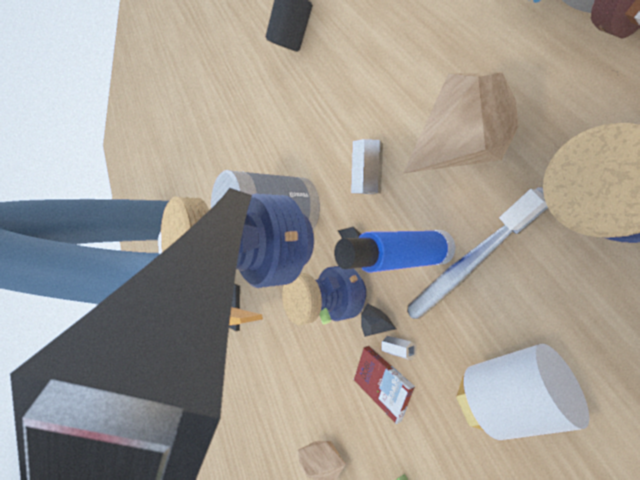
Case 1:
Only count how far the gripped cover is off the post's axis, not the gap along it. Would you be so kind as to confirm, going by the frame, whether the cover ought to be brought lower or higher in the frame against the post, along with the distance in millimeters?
Lower, 8.5 mm

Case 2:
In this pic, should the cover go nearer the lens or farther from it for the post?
Nearer

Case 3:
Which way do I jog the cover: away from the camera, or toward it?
toward

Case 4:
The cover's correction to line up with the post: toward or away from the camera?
Toward
